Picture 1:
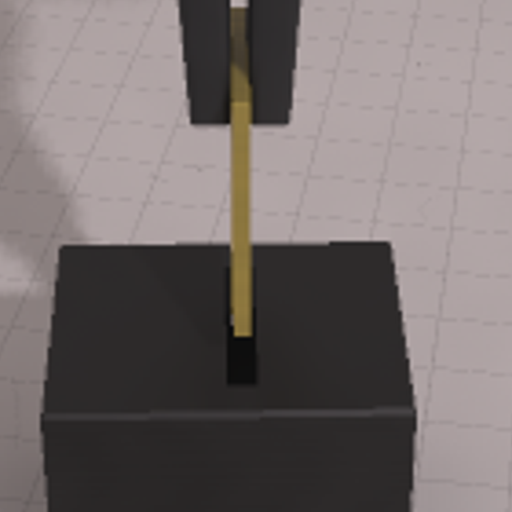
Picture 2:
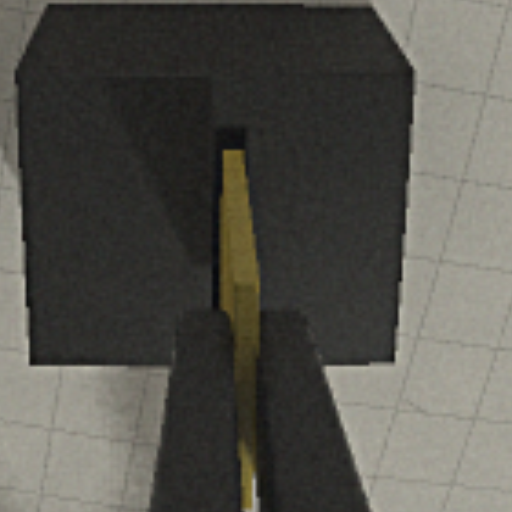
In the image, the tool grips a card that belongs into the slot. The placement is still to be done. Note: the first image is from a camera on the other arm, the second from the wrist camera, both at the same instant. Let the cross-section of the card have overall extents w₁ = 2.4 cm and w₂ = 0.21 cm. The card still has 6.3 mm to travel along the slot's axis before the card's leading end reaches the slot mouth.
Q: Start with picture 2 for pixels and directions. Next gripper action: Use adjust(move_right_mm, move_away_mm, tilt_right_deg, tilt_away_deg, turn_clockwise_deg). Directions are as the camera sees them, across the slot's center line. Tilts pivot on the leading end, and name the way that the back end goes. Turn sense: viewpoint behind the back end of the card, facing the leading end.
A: adjust(0.0, 0.5, 0, 0, 0)

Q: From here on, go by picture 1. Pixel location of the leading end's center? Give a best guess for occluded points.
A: [240, 280]

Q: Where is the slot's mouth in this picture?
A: [240, 323]

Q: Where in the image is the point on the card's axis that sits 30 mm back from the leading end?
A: [239, 68]

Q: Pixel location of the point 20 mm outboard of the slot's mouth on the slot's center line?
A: [240, 189]

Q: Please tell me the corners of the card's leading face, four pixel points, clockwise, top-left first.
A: [230, 228], [246, 228], [250, 337], [233, 337]

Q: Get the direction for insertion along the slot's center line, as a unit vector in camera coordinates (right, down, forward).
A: [-0.02, 0.82, 0.58]

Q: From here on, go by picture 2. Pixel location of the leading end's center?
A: [230, 250]

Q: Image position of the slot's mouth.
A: [228, 231]

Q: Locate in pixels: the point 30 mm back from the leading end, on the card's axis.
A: [242, 391]

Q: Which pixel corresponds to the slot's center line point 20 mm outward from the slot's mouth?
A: [235, 311]

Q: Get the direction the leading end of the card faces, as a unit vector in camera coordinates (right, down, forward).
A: [-0.01, -0.28, 0.96]

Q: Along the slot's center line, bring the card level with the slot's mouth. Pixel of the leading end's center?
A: [228, 227]

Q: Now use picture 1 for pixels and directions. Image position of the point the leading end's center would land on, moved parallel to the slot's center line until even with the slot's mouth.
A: [240, 321]
